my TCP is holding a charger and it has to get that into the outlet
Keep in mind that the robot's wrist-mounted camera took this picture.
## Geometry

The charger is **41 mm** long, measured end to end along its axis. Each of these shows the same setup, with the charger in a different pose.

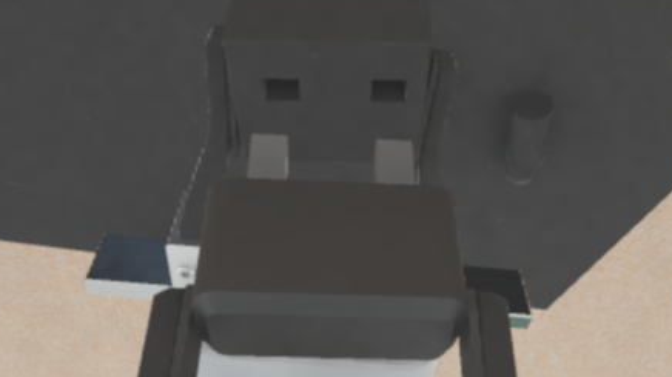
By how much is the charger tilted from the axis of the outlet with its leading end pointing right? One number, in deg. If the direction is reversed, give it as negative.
-1.3
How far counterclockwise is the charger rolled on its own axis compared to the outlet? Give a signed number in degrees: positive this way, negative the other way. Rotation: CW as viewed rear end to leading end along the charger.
-3.3

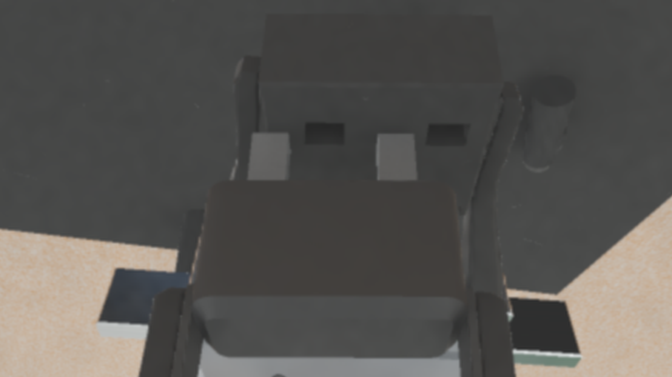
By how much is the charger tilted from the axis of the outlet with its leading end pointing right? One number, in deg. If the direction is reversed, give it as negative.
-0.4
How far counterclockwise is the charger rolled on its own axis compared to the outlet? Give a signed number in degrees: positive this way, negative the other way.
0.0

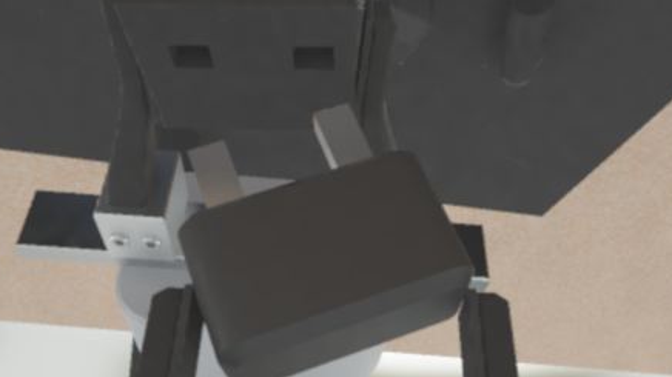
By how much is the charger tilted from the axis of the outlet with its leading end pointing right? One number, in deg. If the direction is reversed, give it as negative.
-21.1
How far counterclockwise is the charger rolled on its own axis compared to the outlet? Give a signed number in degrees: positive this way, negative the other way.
0.0

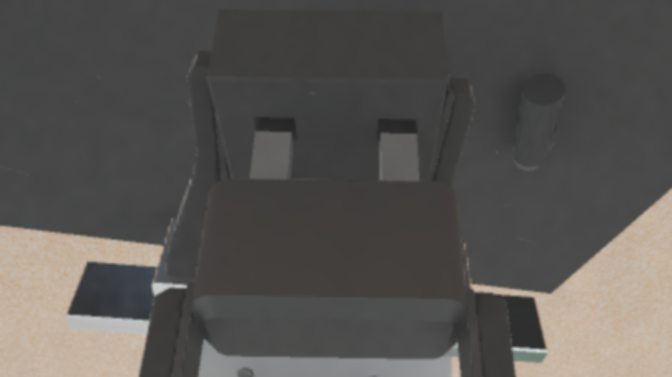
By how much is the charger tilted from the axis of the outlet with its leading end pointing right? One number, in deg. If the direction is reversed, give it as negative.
0.0
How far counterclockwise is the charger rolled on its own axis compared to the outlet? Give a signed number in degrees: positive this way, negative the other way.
0.0
